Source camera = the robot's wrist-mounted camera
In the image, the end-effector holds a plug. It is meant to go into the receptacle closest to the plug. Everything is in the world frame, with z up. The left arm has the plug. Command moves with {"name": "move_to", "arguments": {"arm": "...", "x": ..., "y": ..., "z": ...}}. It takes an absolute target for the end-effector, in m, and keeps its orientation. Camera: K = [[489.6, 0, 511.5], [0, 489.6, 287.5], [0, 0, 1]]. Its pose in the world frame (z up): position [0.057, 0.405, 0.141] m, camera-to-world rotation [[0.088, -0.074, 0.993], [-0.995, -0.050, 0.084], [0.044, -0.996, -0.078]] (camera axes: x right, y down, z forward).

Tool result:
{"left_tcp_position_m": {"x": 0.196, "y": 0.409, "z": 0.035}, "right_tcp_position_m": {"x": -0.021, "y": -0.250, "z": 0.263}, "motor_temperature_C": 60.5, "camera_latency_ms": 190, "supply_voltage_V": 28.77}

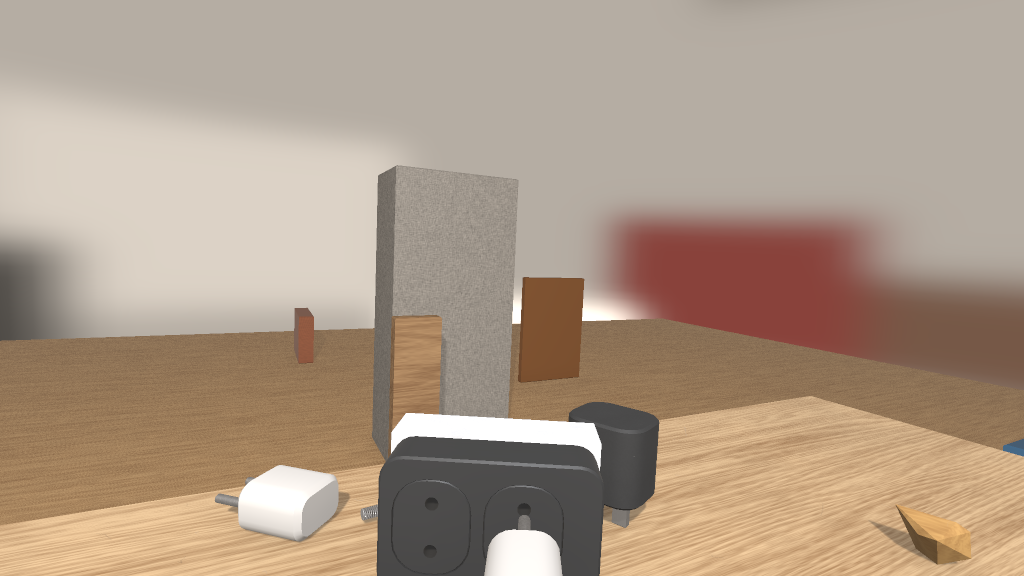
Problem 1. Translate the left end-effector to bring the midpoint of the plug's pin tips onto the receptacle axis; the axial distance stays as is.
{"name": "move_to", "arguments": {"arm": "left", "x": 0.196, "y": 0.409, "z": 0.035}}
